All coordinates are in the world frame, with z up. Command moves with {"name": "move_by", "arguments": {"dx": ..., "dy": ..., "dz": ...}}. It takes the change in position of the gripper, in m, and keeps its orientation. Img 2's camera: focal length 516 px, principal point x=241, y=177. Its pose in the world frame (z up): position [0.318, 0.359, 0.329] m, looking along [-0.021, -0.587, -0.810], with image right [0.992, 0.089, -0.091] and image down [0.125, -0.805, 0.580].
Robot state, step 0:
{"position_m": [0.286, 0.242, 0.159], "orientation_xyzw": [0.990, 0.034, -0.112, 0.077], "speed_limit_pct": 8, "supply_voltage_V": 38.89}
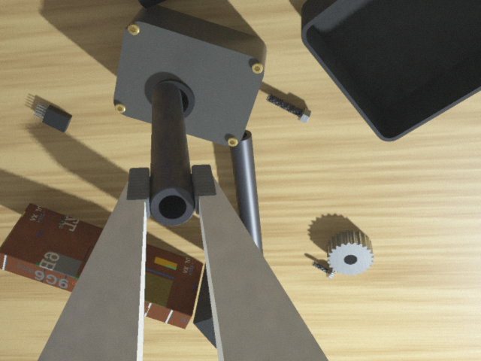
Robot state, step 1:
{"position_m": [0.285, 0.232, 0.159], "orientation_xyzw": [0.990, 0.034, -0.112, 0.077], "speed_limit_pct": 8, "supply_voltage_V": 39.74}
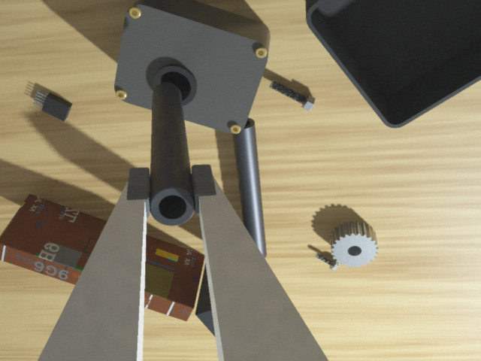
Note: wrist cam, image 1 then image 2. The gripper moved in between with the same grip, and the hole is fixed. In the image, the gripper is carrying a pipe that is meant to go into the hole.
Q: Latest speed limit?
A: 8%
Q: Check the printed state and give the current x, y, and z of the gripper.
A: [0.285, 0.232, 0.159]
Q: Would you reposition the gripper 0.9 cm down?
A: {"name": "move_by", "arguments": {"dx": 0.000, "dy": 0.000, "dz": -0.009}}
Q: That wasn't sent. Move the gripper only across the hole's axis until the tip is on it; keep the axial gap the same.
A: {"name": "move_by", "arguments": {"dx": 0.000, "dy": -0.004, "dz": 0.000}}
